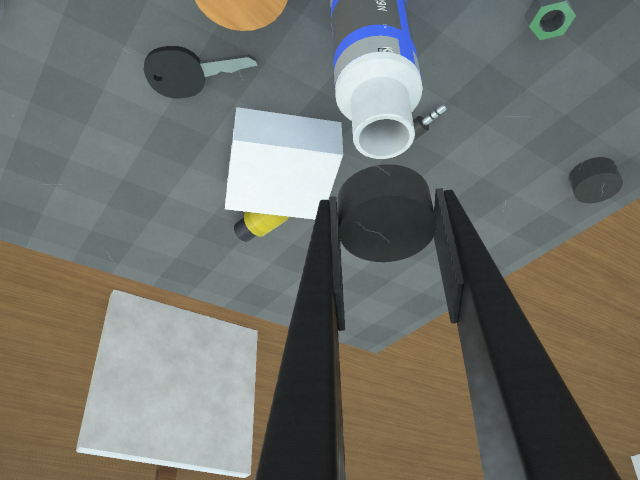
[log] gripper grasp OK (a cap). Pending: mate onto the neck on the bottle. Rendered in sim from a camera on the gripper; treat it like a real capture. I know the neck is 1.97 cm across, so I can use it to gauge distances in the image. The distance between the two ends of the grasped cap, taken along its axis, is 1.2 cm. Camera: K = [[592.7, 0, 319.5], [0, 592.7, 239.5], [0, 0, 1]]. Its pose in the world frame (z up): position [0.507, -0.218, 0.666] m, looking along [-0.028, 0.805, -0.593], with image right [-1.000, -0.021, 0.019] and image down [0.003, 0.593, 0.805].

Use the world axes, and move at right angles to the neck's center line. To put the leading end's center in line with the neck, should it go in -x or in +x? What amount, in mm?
-x, 4.3 mm
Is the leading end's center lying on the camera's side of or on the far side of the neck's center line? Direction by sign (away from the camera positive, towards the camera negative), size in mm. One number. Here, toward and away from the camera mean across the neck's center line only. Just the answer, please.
-11.6
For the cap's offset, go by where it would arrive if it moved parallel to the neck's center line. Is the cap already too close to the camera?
Yes
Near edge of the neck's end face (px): (381, 115)
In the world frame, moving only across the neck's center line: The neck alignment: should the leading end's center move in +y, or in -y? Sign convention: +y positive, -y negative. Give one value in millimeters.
11.0
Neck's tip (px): (384, 138)
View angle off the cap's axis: 44 degrees
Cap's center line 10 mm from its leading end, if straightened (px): (386, 228)
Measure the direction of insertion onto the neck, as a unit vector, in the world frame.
[0.00, 0.00, -1.00]
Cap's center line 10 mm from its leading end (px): (386, 225)
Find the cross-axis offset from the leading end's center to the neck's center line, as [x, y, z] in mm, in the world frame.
[-4.3, 11.0, 0.0]
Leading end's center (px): (383, 198)
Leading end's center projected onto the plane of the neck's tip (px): (373, 111)
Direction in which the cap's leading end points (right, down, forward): [-0.02, -0.74, 0.67]
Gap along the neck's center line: 34.7 mm
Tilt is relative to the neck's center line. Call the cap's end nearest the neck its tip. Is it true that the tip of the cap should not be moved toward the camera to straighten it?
No
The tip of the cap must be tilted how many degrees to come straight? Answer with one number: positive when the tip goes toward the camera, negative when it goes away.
+6°
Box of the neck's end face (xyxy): [353, 114, 415, 159]
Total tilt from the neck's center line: 6 degrees
